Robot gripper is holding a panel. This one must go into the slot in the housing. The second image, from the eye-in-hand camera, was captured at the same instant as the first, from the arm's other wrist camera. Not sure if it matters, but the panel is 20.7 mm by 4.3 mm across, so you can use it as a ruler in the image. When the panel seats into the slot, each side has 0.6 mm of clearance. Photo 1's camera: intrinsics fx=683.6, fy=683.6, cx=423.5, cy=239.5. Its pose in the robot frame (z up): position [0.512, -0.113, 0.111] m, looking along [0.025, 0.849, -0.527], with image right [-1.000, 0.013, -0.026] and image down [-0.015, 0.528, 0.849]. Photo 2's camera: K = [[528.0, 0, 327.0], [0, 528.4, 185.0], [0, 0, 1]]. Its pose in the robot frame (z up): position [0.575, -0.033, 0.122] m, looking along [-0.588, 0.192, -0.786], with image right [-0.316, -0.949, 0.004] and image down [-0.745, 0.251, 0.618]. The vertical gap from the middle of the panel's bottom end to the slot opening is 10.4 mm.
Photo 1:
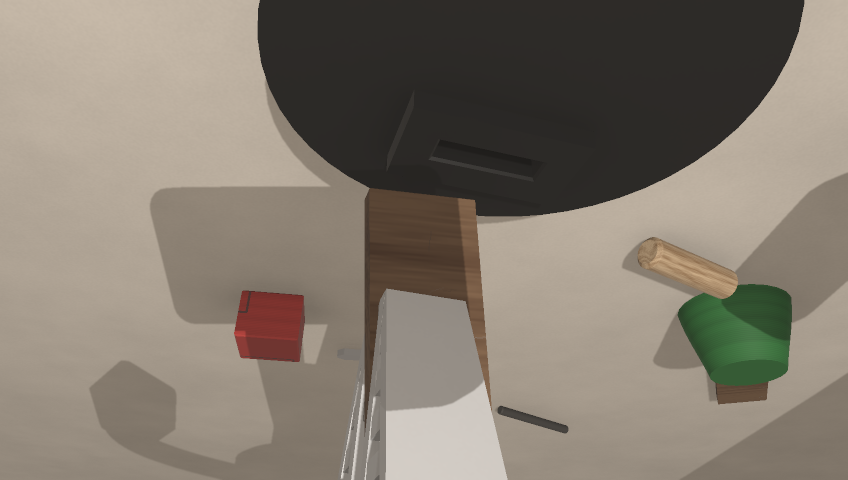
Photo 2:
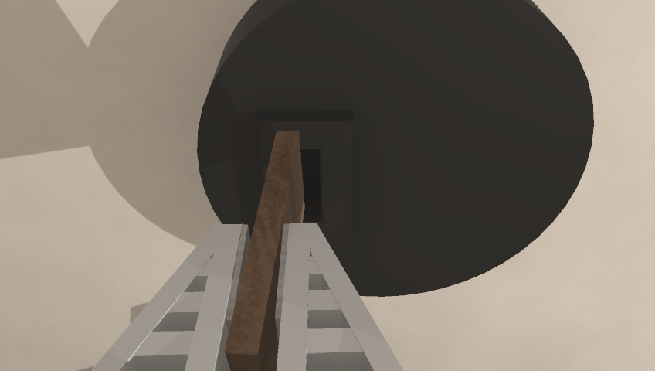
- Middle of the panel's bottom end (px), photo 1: (420, 198)
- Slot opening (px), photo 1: (488, 161)
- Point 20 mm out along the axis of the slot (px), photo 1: (490, 246)
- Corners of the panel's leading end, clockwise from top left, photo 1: (369, 187), (474, 199), (467, 209), (364, 198)
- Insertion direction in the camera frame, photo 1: [0.03, -0.85, 0.53]
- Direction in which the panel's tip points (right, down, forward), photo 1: [-0.04, -0.90, 0.44]
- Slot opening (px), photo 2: (308, 188)
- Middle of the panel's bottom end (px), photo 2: (291, 170)
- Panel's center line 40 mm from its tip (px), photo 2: (258, 349)
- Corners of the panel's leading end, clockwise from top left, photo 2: (276, 129), (299, 130), (304, 206), (285, 205)
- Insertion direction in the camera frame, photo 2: [0.00, -0.62, 0.79]
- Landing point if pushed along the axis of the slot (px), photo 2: (294, 142)
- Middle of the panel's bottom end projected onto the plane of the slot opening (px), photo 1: (421, 156)
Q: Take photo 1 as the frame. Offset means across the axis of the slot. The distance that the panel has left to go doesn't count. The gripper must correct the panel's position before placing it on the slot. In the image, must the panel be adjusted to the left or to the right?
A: To the right
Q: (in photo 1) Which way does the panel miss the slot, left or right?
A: left
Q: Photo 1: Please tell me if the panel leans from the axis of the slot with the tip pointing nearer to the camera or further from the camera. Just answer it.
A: Nearer
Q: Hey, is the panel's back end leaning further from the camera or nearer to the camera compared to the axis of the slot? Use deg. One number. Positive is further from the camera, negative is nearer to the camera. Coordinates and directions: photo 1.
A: 6
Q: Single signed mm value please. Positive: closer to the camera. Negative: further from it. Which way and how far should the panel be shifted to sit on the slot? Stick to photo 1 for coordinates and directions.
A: -1.7
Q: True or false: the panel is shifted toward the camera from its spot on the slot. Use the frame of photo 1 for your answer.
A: True
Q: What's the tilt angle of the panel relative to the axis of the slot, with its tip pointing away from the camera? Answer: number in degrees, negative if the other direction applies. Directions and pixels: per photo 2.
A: -6
